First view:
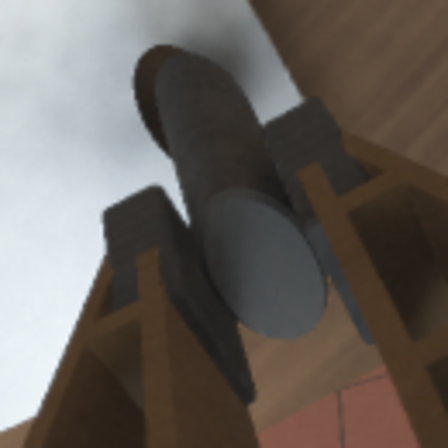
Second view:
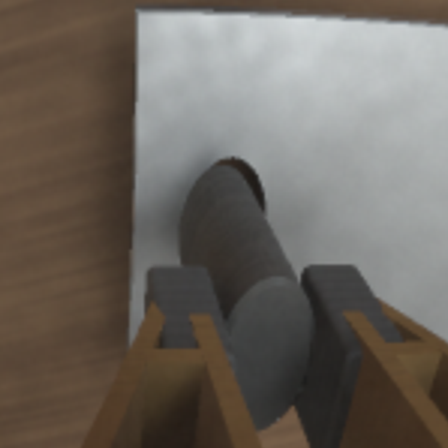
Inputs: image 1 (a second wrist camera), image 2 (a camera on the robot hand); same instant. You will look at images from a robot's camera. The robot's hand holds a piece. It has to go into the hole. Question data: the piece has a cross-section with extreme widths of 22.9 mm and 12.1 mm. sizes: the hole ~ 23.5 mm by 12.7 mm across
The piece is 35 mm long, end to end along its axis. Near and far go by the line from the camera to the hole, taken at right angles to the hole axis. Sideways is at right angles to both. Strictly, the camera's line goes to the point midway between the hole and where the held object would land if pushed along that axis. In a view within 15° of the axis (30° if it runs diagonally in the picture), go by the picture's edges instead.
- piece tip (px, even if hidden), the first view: [209, 118]
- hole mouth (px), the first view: [190, 114]
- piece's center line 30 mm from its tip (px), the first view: [256, 244]
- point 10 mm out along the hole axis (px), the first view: [203, 144]
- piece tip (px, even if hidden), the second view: [215, 230]
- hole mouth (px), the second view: [226, 223]
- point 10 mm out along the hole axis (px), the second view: [235, 256]
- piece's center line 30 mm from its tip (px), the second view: [256, 338]
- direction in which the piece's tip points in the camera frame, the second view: [0.00, -0.44, 0.90]
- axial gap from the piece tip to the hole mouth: 3.3 mm
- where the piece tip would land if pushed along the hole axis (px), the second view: [213, 220]
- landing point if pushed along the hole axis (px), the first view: [205, 109]
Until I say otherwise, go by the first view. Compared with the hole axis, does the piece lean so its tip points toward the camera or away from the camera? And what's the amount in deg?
toward, 4 deg
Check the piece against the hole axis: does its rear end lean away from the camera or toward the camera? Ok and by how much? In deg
away, 4 deg
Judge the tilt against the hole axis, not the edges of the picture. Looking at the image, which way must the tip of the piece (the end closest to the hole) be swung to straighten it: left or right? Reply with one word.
left
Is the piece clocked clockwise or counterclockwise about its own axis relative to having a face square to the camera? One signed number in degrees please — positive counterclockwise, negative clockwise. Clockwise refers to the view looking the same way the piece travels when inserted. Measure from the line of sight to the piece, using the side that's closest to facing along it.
9
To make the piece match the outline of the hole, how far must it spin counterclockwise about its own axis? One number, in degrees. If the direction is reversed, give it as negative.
1
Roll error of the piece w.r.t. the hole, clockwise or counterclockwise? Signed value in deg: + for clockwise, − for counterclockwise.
1
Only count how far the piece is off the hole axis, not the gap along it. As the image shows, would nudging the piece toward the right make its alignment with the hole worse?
Yes
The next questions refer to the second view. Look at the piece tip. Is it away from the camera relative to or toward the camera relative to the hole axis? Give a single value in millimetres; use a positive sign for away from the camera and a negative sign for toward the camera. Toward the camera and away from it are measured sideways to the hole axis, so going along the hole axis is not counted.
-1.1
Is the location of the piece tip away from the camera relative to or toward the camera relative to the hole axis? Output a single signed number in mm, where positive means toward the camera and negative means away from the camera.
1.1
